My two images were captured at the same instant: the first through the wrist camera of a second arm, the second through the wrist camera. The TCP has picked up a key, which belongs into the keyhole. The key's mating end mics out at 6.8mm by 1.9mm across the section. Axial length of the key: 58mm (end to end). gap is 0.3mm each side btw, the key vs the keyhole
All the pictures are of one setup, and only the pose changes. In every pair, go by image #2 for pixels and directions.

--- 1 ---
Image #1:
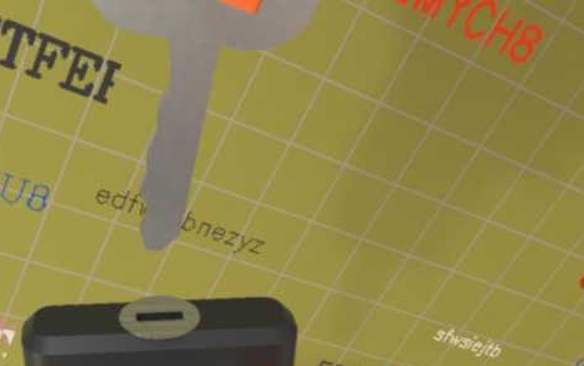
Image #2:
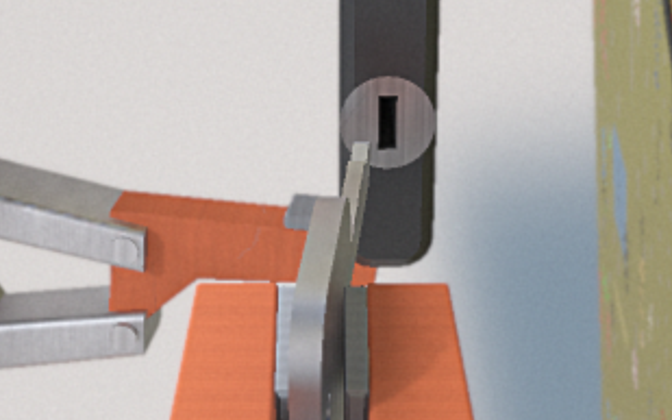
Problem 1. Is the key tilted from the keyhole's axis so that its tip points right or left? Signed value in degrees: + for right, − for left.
7

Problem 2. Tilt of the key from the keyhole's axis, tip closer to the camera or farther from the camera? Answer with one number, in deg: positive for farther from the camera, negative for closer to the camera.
-9

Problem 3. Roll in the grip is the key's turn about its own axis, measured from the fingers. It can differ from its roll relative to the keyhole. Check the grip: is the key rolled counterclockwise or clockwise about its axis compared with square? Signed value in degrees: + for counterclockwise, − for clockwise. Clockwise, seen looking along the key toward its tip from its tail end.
1

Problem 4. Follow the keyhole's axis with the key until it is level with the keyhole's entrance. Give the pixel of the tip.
(360, 114)

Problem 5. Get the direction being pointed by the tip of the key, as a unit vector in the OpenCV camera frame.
[0.10, -0.54, 0.84]

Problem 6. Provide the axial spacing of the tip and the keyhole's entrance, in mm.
14.1

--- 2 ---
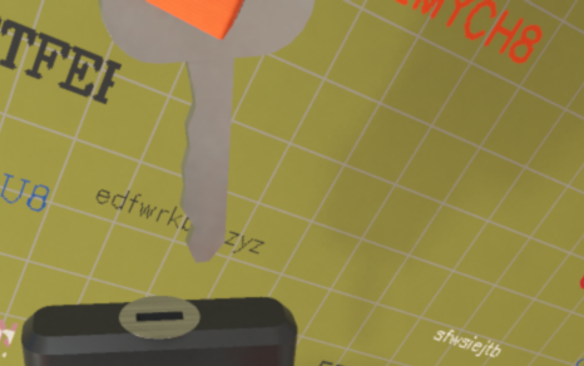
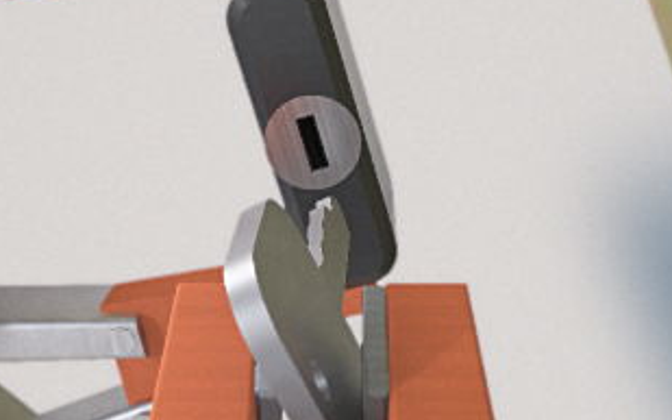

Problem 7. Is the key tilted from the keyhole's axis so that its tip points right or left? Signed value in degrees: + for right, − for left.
2

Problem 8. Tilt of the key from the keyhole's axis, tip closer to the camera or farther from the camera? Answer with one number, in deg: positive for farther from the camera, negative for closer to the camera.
-1

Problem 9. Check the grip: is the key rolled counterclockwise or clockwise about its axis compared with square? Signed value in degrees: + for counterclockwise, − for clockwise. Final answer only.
26

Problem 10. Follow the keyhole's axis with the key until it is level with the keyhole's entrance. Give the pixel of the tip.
(333, 186)

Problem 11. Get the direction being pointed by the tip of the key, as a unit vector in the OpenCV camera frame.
[0.04, -0.35, 0.94]

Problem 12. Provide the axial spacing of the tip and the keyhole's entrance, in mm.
9.5

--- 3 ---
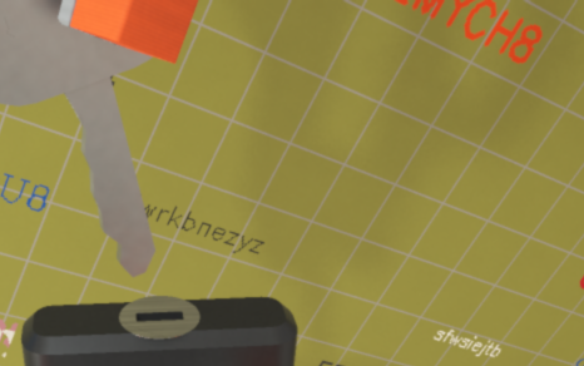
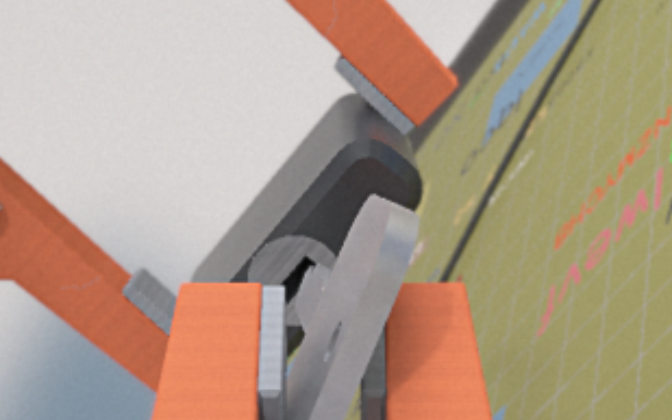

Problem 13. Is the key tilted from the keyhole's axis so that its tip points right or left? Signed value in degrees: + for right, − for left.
-3

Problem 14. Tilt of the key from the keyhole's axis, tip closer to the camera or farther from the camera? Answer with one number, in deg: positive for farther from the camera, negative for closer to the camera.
13

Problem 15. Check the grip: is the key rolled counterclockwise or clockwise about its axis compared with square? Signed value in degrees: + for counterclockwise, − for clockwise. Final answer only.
-23

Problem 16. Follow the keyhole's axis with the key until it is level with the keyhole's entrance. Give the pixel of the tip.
(309, 261)

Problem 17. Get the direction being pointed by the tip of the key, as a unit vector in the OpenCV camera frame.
[-0.09, -0.10, 0.99]

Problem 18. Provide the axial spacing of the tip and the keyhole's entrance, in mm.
8.3

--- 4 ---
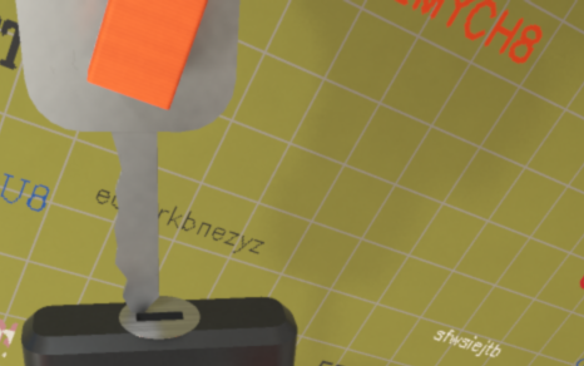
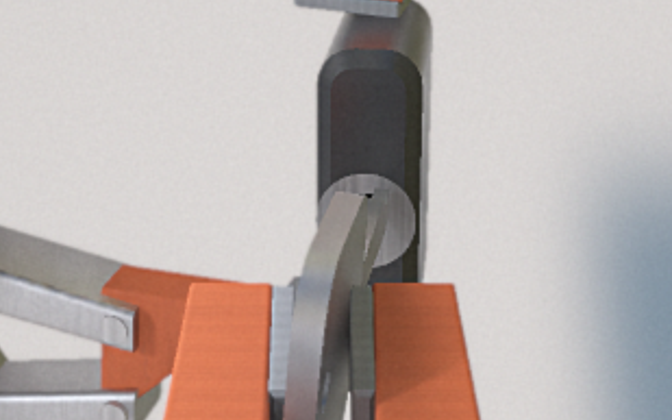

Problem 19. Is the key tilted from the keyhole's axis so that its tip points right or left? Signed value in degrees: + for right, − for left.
3

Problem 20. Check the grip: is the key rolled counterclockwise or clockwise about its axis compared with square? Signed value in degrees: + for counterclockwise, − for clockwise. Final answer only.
-5

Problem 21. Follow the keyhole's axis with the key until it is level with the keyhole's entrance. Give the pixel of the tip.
(383, 197)

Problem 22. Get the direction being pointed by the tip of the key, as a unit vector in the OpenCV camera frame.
[0.16, -0.38, 0.91]

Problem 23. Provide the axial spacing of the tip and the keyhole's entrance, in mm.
0.2

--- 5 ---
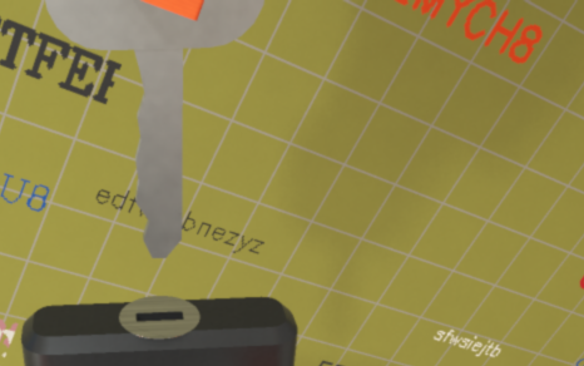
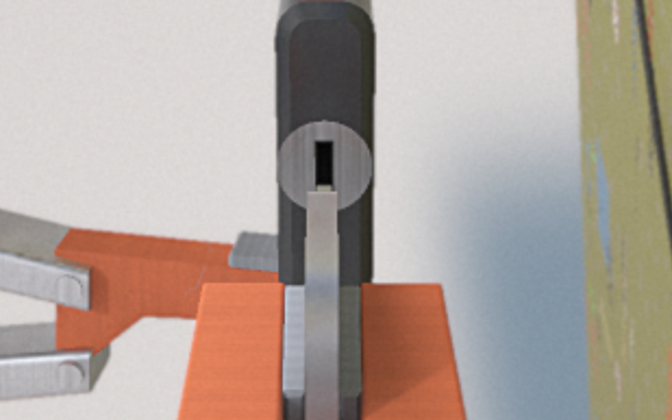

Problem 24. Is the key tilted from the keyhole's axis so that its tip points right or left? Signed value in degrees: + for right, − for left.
0

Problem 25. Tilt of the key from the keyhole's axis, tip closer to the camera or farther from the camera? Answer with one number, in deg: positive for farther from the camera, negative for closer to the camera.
0

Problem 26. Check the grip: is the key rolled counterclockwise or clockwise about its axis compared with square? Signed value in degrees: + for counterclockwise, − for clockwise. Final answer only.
0

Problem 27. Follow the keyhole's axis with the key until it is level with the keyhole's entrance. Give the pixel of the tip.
(324, 167)

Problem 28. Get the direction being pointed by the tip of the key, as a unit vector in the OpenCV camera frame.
[0.00, -0.39, 0.92]

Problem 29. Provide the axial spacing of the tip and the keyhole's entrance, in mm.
10.9

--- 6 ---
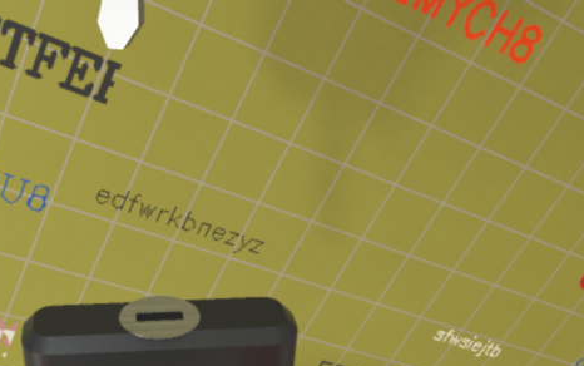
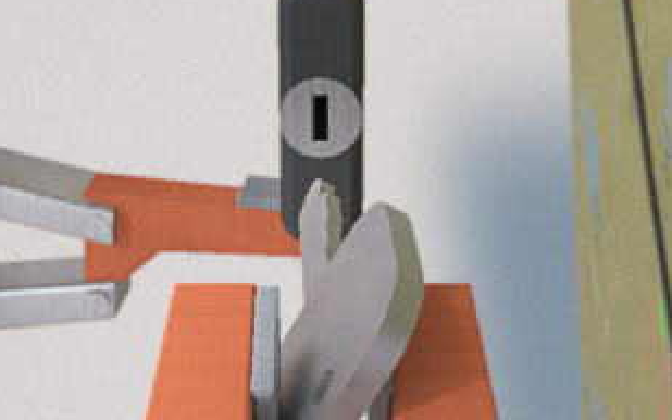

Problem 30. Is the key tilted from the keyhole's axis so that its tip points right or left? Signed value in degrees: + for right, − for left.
-2

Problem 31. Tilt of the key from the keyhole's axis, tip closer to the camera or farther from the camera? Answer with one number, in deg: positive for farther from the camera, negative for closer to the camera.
1

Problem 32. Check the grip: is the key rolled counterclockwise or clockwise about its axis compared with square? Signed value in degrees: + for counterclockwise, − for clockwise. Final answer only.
-30

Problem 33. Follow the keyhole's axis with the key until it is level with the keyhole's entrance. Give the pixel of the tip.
(320, 88)

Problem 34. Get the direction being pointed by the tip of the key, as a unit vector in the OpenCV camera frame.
[-0.04, -0.41, 0.91]

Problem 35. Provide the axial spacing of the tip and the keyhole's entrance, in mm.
41.1
